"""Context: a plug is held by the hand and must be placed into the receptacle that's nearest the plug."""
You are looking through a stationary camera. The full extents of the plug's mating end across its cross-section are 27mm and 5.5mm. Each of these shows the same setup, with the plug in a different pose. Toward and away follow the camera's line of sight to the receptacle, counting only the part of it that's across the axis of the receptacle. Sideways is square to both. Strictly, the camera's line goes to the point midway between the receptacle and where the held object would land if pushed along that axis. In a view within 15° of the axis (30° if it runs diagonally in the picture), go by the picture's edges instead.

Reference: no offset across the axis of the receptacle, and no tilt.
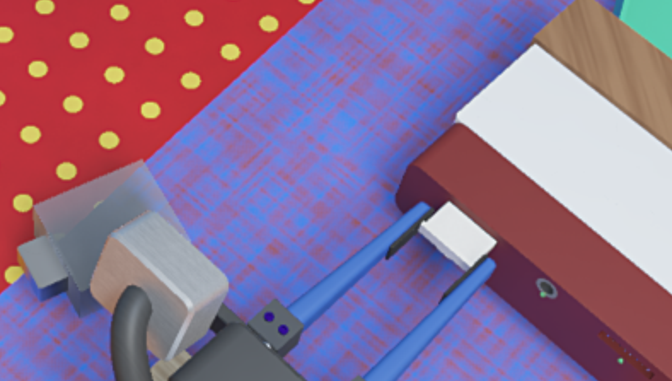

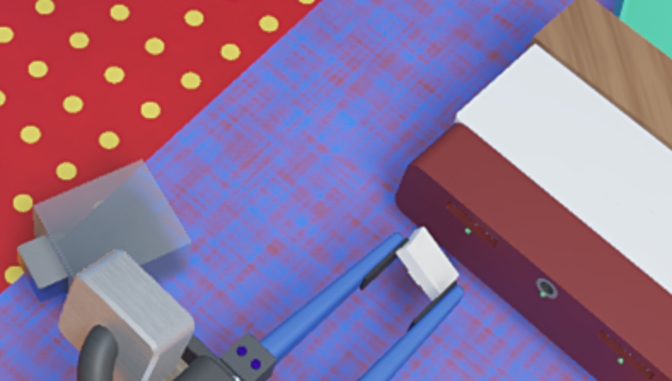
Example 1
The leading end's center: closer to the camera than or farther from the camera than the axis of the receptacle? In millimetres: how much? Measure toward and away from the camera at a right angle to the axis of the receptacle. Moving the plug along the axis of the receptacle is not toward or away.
9.3 mm farther
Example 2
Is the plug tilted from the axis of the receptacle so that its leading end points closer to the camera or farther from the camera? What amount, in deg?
18° farther
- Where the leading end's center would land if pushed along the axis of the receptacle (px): [461, 229]
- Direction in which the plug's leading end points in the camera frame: [0.54, -0.58, 0.61]

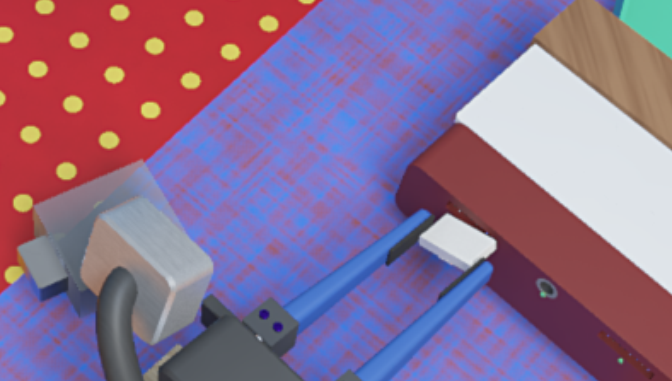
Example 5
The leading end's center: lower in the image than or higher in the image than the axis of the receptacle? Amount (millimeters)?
2.1 mm lower
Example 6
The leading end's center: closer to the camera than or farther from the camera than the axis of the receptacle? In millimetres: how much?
1.7 mm farther
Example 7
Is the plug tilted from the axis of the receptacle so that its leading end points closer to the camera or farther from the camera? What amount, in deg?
0°
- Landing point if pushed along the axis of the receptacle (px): [473, 229]
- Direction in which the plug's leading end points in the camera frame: [0.74, -0.59, 0.33]

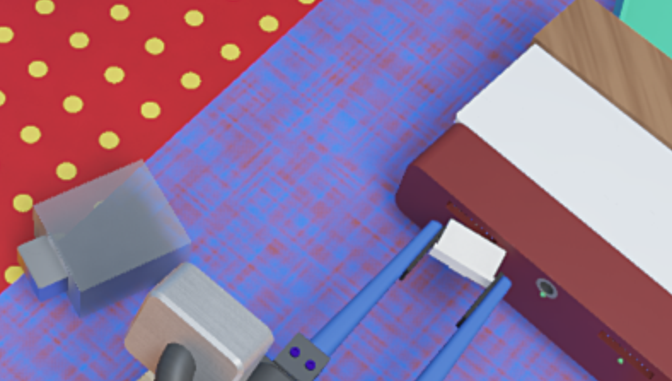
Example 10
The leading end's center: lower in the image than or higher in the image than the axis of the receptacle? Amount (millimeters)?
5.9 mm lower
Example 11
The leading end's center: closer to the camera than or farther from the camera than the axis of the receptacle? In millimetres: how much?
1.6 mm closer
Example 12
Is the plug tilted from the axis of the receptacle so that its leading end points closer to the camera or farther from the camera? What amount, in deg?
8° farther
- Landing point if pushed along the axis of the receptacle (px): [482, 232]
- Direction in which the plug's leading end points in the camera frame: [0.50, -0.72, 0.48]

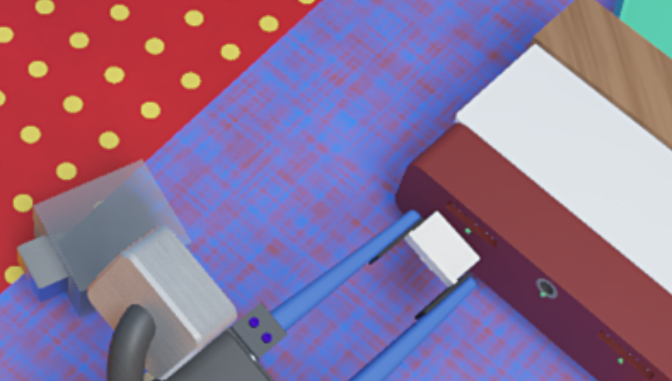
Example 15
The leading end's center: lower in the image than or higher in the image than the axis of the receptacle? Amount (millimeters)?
0.5 mm higher
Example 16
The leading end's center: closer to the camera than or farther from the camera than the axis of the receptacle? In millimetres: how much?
2.4 mm closer
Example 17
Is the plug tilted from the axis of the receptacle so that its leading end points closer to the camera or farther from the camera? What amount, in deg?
1° closer
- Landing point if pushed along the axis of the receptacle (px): [472, 221]
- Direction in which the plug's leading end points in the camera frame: [0.74, -0.59, 0.32]

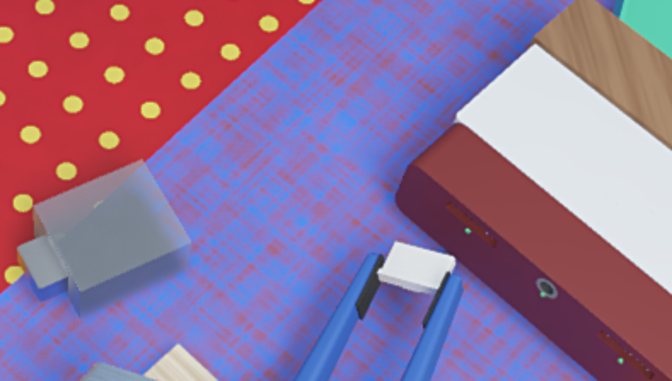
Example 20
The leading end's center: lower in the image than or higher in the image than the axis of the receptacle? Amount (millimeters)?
4.6 mm higher
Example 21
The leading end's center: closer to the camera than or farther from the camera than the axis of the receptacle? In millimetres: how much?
4.5 mm farther
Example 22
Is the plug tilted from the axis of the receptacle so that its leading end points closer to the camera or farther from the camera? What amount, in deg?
3° farther
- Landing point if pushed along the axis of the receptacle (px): [459, 220]
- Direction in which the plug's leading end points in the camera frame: [0.46, -0.79, 0.40]

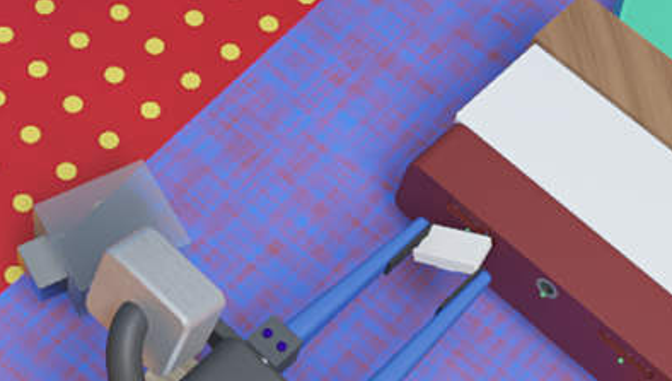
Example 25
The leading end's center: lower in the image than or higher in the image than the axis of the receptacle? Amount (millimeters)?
0.5 mm lower
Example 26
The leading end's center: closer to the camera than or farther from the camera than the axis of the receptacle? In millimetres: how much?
2.7 mm farther
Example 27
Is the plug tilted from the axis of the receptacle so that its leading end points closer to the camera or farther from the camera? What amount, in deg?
9° farther
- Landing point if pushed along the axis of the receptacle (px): [469, 227]
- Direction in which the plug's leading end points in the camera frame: [0.52, -0.70, 0.49]

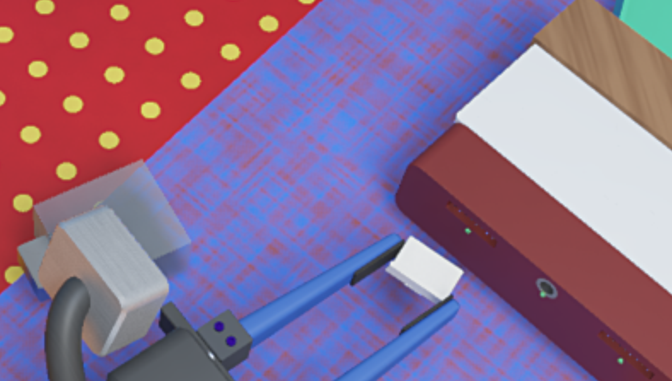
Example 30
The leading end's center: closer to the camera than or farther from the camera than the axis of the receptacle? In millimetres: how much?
2.2 mm farther
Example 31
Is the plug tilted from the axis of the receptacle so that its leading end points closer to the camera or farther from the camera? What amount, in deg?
3° farther
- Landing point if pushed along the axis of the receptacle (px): [468, 224]
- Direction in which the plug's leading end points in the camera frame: [0.54, -0.74, 0.39]
